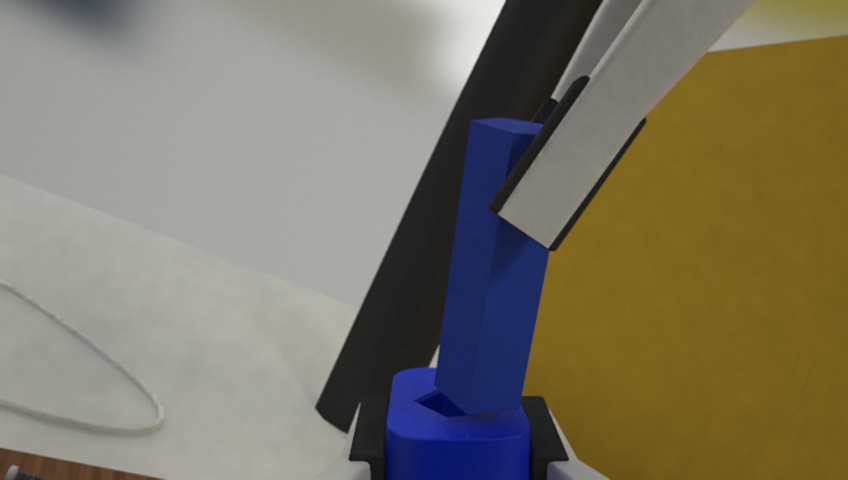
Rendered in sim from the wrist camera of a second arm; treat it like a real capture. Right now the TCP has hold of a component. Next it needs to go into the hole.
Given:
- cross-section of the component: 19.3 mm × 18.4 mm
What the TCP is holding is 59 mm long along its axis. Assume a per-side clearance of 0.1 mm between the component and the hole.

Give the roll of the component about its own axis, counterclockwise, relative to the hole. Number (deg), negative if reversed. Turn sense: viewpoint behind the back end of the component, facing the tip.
0
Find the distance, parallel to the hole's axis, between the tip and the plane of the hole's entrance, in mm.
5 mm
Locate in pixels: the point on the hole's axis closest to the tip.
(460, 379)
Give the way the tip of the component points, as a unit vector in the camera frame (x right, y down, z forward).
[-0.12, 0.94, 0.32]
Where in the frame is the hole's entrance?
(460, 400)
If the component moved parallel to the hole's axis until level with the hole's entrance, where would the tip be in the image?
(478, 412)
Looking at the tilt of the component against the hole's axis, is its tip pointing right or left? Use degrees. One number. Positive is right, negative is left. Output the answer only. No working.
-8
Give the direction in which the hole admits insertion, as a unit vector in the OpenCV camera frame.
[0.00, 1.00, 0.09]
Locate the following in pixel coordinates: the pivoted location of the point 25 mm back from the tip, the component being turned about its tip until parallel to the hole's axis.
(479, 279)
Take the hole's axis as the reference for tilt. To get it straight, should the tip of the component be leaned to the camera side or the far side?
Lean it 13° to the camera side.
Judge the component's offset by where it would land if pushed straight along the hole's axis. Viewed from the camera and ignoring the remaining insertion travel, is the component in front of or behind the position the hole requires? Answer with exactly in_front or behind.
in_front
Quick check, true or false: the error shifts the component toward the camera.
True
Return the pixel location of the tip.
(478, 390)
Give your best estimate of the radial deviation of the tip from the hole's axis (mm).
8 mm
